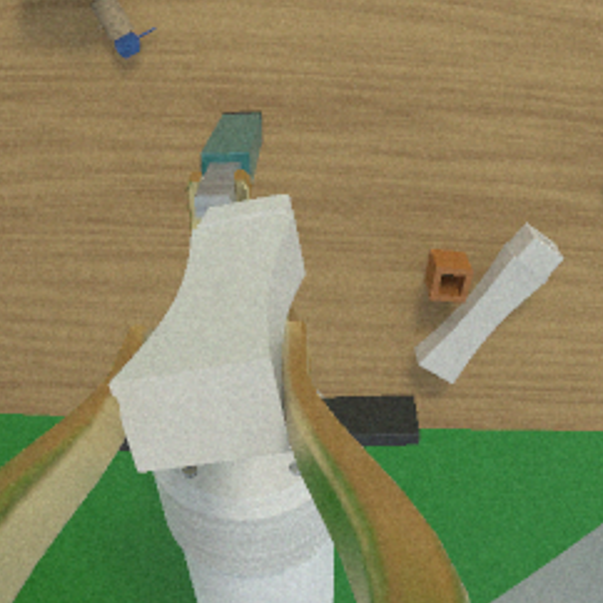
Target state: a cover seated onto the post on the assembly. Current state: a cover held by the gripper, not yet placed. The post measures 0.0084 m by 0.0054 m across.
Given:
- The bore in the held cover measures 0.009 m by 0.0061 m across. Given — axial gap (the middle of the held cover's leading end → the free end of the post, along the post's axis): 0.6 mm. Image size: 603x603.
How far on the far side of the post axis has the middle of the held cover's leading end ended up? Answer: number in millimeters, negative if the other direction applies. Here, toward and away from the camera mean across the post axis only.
3.9

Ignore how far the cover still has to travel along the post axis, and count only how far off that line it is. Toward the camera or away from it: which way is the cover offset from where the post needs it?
Away

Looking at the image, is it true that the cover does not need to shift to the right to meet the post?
Yes

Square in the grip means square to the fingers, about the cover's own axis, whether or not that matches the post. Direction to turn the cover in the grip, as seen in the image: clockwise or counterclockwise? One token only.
clockwise

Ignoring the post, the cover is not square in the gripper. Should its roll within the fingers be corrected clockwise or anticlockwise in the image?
Clockwise

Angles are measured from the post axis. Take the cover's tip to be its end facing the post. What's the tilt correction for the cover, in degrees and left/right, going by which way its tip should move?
2° left

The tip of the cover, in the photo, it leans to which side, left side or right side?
right

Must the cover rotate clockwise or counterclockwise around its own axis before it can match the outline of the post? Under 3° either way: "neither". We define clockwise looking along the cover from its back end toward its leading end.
Clockwise

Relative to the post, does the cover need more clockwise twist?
Yes.

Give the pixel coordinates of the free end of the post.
(212, 206)

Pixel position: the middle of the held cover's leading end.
(254, 234)

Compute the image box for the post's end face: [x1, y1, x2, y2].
[194, 194, 230, 218]

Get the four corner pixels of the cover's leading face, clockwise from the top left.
(205, 207), (288, 192), (302, 260), (221, 274)

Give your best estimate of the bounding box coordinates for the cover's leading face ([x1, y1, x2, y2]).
[205, 192, 302, 274]

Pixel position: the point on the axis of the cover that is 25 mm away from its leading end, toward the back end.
(243, 269)

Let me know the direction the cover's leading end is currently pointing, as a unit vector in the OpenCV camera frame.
[0.01, -0.44, 0.90]

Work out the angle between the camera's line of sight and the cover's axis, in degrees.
18°

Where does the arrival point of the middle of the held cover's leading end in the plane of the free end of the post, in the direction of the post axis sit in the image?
(254, 233)
